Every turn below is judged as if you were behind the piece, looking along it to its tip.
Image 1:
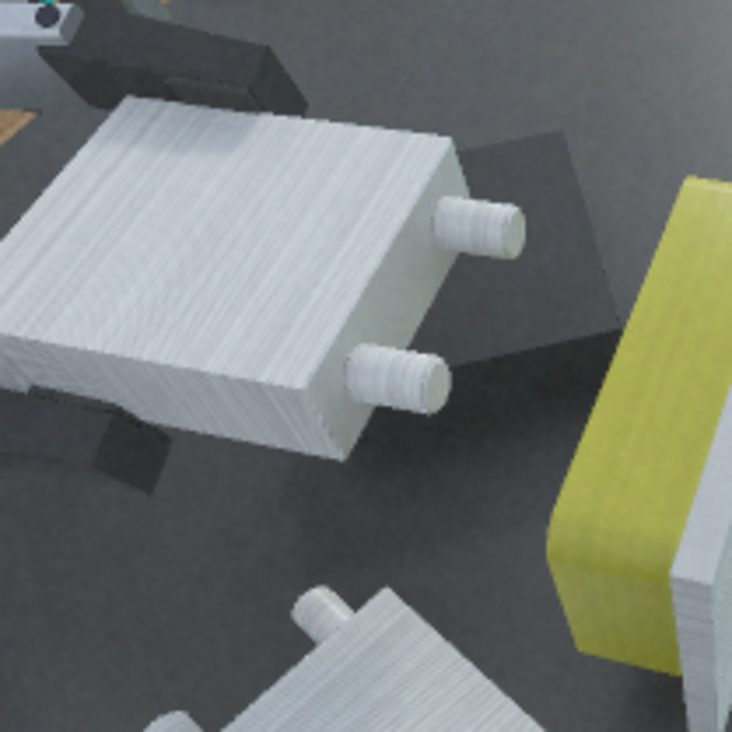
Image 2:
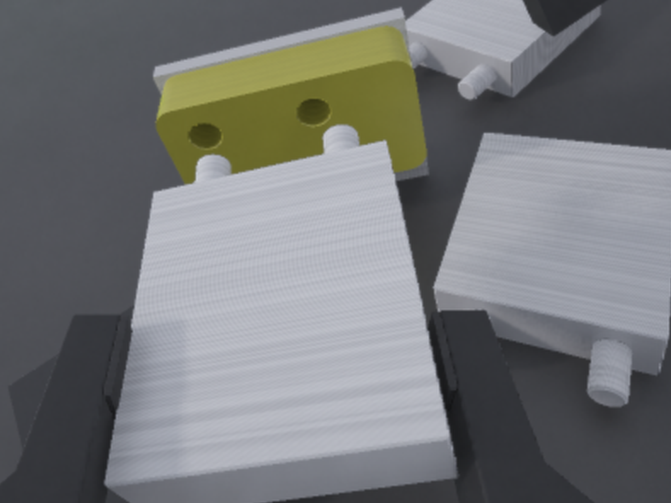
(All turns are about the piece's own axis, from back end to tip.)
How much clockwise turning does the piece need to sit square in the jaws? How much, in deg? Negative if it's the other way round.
16

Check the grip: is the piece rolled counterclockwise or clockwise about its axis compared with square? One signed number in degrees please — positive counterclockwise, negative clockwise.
16
